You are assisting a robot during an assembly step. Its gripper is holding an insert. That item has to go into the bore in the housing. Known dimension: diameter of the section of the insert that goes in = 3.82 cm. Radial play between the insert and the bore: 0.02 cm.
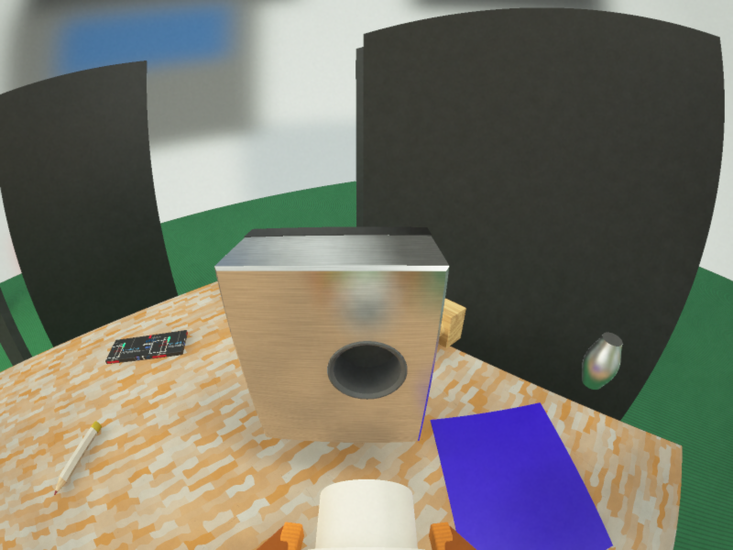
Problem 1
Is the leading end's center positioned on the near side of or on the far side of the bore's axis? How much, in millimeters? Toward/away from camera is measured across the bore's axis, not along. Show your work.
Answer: Leading end at (366, 497), bore at (367, 373)
Gap along the axis ≈ 71.9 mm
Pushed straight in, it lands at (366, 381)
Its miss has a component of 8.2 px to the far side
Scale that way ≈ 1.23 px/mm
Offset = 8.2 / 1.23 = 6.7 mm
Final answer: 6.7 mm to the far side
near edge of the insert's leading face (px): (366, 479)
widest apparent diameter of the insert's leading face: 92 px
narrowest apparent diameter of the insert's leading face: 33 px
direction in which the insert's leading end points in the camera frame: [0.00, -0.43, 0.90]
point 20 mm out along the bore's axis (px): (367, 400)
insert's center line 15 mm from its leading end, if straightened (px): (366, 529)
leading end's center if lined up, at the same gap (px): (367, 491)
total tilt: 0°
